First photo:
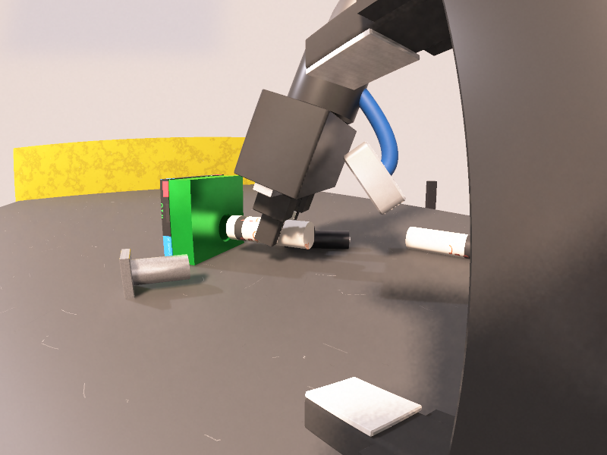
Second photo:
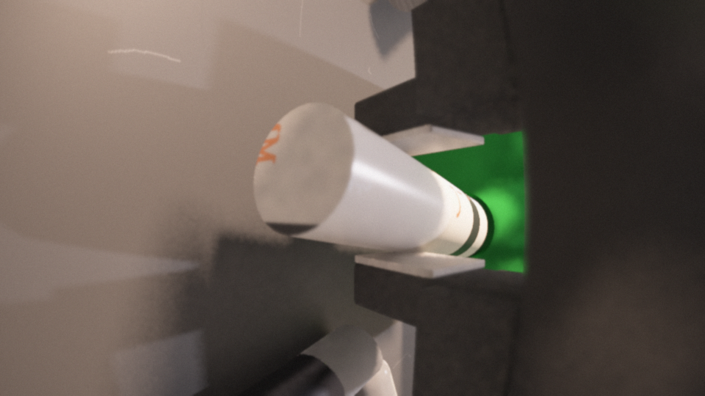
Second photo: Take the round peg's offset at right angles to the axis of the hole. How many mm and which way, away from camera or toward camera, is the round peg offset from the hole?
1.0 mm toward the camera.
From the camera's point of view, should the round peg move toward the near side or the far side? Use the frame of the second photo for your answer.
Toward the far side.
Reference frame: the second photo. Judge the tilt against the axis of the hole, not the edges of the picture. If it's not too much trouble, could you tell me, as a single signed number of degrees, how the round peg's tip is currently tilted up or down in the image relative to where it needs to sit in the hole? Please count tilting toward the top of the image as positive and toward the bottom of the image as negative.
-8°
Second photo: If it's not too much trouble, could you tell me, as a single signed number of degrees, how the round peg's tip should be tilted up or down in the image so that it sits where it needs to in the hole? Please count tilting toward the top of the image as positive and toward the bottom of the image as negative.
+8°
